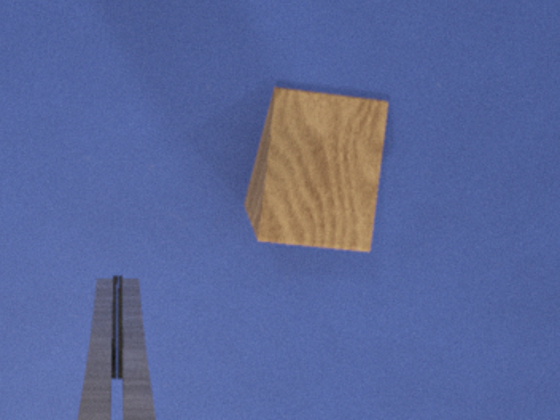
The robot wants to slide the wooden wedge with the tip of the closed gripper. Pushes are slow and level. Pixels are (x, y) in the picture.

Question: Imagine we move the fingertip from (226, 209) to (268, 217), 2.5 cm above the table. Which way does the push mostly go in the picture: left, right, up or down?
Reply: right

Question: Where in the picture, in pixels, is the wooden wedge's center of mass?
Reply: (313, 181)

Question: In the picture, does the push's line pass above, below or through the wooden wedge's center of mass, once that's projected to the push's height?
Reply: Below it

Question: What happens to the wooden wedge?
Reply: It slides, and turns counterclockwise by about 10° (seen from above).
